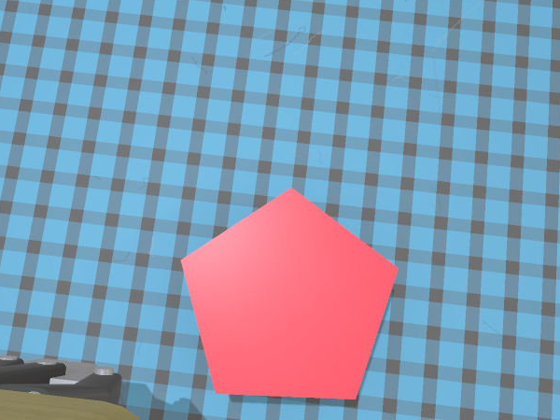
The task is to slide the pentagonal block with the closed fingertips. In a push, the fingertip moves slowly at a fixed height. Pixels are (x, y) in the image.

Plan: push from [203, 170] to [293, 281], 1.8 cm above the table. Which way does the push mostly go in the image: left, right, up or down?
down

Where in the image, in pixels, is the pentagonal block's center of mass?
[285, 300]

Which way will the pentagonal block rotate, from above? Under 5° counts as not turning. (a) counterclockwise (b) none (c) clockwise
c
